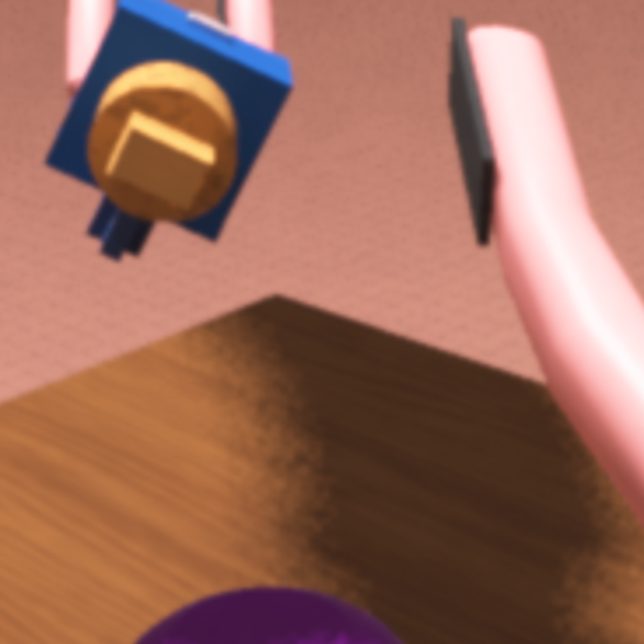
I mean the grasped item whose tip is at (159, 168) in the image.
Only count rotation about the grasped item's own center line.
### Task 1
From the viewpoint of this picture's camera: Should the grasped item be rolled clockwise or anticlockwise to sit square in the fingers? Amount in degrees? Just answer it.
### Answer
29.3 deg anticlockwise
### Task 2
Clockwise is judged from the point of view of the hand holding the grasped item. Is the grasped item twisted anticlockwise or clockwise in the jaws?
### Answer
Anticlockwise
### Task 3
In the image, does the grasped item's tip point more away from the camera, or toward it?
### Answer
Toward
